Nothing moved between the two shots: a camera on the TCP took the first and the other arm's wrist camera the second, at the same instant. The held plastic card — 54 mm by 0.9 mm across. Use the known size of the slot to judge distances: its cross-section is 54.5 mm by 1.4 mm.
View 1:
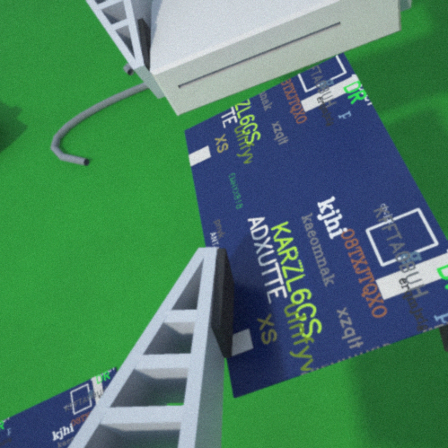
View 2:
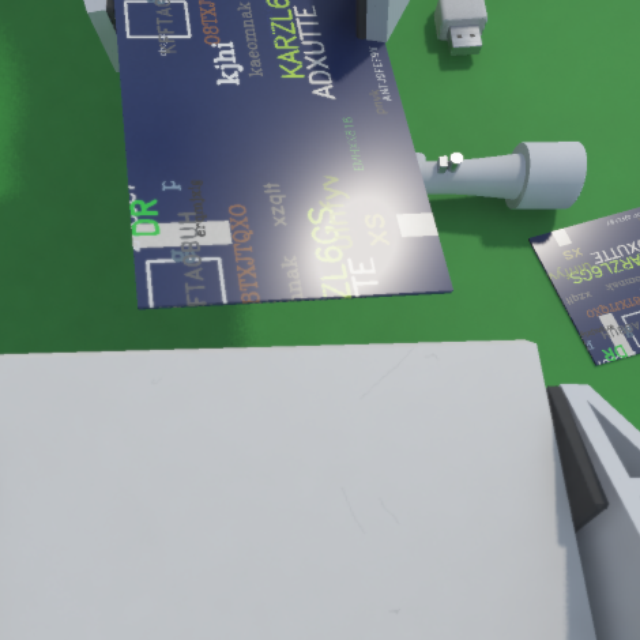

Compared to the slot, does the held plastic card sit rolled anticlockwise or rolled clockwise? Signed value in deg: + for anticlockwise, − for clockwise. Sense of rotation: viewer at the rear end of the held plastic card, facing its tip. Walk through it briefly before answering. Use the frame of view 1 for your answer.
Across its tip, its midline runs from (188, 129) to (339, 55)
Matched to the slot, that would run from (186, 125) to (340, 60)
So it's rolled about 4° anticlockwise
Answer: 4
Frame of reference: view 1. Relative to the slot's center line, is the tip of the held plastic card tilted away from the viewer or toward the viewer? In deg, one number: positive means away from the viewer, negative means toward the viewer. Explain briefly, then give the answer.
If it were straight, the held plastic card would be seen about 34° from end-on
It's seen about 38° from end-on
Its rear end leans 38 - 34 = 4° away from the viewer, so its tip points toward the viewer
Answer: -4
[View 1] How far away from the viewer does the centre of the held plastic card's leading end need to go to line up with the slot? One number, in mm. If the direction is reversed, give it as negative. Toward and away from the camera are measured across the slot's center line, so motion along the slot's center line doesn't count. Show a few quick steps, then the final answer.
View 1: tip at (261, 93), slot at (256, 56)
View 2: tip at (299, 300), slot at (298, 361)
Let g be the gap along the axis, d the offset away from view 1's camera, and s the offset to the right in view 1
s ≈ -1.3 mm
In view 1 it looks 10.1 mm out along the axis: 0.5 g + 0.87 d + 0.01 s = 10.1
In view 2 it looks 10.1 mm out along the axis: 0.94 g - 0.33 d + 0.03 s = 10.1
Solving: g = 12.4 mm, d = 4.5 mm
Answer: -4.5
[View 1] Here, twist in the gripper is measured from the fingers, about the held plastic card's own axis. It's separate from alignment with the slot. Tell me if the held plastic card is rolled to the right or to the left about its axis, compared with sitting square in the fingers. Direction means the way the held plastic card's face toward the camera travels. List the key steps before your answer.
Across its tip, its midline runs from (188, 129) to (339, 55)
Square in the fingers, that would run from (178, 109) to (340, 78)
So it's rolled about 18° to the left
Answer: Left
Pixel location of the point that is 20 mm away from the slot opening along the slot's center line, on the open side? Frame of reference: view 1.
(265, 94)
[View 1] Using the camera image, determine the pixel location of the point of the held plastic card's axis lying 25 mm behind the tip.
(280, 149)
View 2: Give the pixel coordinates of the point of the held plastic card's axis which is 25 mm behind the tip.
(277, 179)
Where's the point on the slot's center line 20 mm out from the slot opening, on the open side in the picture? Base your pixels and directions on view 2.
(288, 246)
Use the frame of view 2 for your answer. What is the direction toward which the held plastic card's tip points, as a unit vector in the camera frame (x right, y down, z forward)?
[0.10, 0.93, -0.34]
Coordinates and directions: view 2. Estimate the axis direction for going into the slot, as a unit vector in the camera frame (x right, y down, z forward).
[0.03, 0.96, -0.28]
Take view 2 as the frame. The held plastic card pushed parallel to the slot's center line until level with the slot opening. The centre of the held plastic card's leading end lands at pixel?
(305, 370)
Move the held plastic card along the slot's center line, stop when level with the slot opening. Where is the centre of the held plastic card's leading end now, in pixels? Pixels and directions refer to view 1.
(256, 70)
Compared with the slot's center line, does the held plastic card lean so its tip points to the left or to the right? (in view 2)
Right
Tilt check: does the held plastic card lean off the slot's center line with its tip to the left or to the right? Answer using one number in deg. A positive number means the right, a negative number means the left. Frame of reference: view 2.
4
